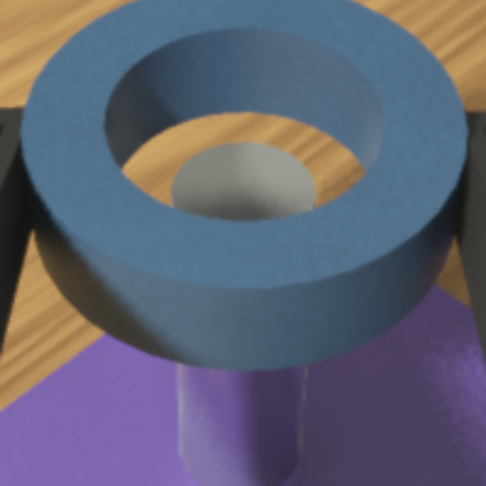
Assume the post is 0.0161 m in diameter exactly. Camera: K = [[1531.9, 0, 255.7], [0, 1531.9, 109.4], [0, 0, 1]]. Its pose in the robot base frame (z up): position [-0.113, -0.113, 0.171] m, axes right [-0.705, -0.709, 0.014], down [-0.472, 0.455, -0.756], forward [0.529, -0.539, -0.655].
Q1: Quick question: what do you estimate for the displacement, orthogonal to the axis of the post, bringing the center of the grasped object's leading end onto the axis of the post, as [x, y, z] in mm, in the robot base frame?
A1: [9.3, -9.2, 0.0]
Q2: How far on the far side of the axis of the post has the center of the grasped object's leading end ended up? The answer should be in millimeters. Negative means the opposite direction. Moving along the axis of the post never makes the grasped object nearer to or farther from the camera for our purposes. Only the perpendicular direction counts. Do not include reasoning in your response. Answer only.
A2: -13.0
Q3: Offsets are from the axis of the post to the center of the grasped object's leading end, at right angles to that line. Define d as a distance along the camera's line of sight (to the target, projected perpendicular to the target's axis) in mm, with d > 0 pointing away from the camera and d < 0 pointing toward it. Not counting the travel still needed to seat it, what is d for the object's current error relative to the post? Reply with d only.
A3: -13.0
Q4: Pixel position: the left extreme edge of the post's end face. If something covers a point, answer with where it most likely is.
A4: (171, 189)
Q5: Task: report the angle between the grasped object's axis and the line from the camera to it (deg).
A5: 44
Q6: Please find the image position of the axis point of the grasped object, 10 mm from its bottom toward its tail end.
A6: (244, 131)
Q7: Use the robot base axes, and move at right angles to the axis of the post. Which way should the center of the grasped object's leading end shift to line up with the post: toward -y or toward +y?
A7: -y
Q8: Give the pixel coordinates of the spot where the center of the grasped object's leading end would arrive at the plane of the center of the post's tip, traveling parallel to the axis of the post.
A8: (243, 277)
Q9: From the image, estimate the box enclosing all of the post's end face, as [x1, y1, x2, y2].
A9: [171, 142, 315, 242]
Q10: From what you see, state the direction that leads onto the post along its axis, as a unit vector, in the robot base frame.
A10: [0.00, 0.00, -1.00]
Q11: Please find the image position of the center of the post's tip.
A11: (243, 190)
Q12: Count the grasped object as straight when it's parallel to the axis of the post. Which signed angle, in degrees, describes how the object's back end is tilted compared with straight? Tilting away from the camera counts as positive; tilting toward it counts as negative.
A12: -2°
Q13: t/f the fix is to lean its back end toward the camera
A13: false
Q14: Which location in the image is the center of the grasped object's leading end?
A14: (243, 203)
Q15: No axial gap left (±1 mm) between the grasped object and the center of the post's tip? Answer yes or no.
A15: no
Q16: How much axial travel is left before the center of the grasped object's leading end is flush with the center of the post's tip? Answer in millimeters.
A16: 10.8 mm
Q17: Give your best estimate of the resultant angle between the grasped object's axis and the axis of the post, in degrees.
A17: 2
